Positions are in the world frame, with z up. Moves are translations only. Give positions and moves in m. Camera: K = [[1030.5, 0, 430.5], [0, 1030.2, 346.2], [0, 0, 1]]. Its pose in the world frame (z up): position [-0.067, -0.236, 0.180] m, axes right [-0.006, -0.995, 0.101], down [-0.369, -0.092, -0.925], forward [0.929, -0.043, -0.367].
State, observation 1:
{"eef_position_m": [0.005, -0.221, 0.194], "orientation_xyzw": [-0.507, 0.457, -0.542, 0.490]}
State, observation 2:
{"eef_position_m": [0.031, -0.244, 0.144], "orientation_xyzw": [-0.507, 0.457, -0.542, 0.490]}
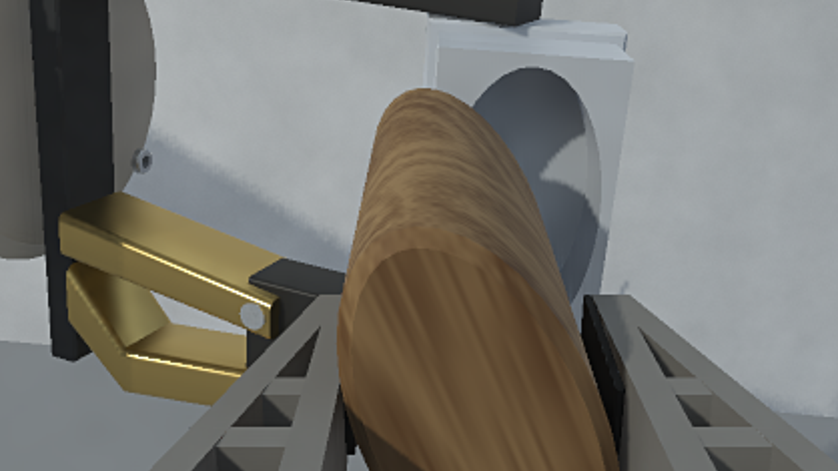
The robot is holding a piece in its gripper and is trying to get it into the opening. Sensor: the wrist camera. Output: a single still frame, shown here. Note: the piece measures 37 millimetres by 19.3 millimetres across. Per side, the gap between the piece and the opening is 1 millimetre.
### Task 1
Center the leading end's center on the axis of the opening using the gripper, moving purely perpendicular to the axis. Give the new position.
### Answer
[0.031, -0.251, 0.144]

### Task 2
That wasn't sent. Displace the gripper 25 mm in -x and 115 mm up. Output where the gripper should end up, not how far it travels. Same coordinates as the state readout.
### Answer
[0.006, -0.244, 0.259]
